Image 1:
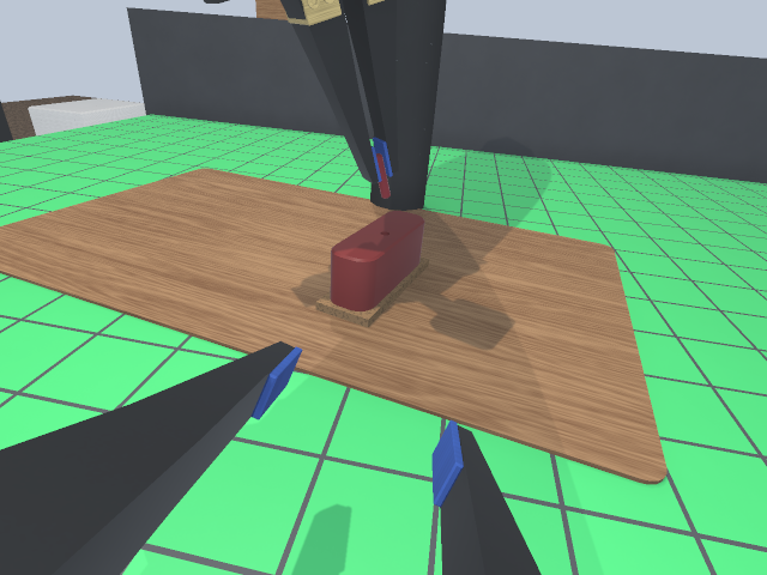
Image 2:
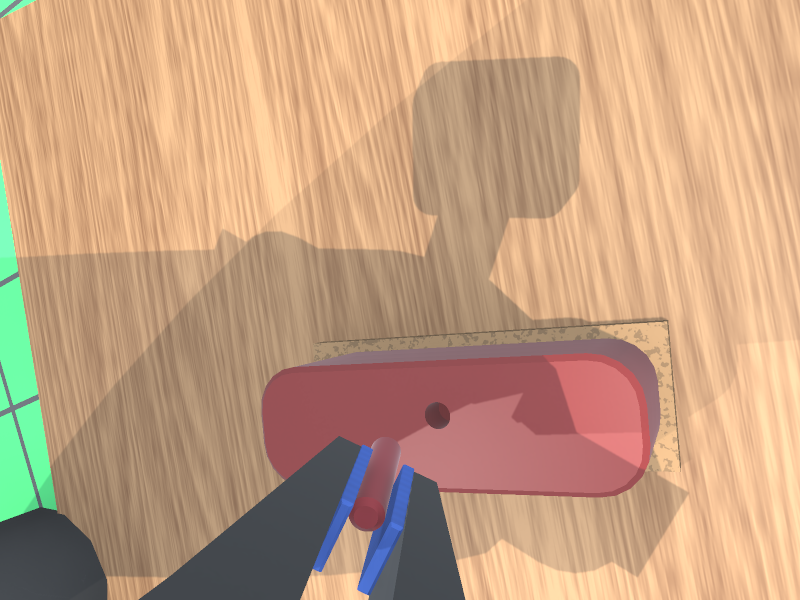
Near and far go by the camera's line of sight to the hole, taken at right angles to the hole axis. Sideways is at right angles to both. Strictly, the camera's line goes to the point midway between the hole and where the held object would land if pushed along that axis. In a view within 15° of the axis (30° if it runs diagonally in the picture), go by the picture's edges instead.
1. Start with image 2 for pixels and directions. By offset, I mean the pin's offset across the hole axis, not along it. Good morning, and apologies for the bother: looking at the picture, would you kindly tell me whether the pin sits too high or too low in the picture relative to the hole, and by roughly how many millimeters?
Too low, by 1 mm

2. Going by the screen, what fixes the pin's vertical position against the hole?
Bring it higher

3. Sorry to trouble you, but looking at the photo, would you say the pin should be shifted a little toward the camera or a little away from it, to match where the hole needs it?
toward

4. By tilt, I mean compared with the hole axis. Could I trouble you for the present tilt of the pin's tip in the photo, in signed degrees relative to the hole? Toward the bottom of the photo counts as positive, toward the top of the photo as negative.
-15°

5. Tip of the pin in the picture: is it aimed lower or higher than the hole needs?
higher

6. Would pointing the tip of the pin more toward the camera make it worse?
No
